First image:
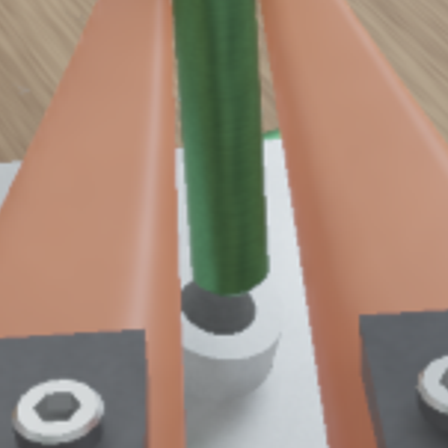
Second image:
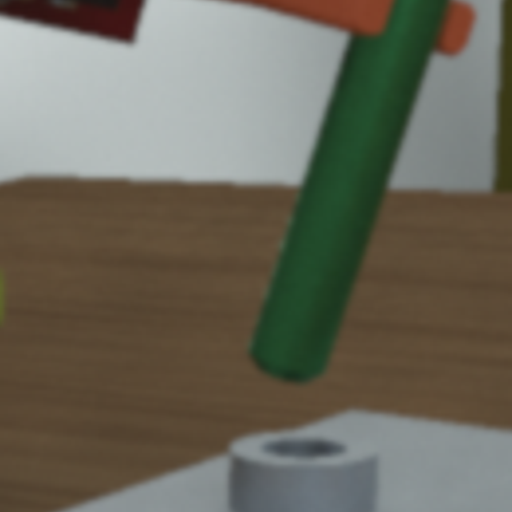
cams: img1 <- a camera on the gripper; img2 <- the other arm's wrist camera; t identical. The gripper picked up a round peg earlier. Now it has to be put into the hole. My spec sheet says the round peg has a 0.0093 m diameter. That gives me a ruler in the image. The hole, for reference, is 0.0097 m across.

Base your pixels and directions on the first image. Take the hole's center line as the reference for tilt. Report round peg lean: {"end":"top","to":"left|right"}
{"end":"top","to":"left"}
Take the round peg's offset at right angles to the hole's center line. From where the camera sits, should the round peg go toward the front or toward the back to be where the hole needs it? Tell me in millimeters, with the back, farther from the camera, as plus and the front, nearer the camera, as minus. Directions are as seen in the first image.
+3.8 mm
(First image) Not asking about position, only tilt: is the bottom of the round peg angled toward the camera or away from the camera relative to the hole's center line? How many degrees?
Toward, 7°
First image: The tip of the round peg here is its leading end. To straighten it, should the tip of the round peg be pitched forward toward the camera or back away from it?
The tip should be pitched back away from the camera.
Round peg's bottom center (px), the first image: (231, 281)
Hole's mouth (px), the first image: (217, 304)
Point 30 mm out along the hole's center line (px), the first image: (264, 117)
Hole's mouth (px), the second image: (303, 448)
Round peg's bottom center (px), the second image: (281, 375)
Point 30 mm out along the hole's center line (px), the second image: (309, 189)
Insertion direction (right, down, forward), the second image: [0.04, 0.96, 0.26]
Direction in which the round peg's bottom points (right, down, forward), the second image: [-0.24, 0.92, 0.30]
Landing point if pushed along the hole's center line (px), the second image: (280, 442)
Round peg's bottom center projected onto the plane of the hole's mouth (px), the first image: (219, 329)
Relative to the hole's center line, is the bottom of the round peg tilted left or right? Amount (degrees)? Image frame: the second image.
Left, 16°
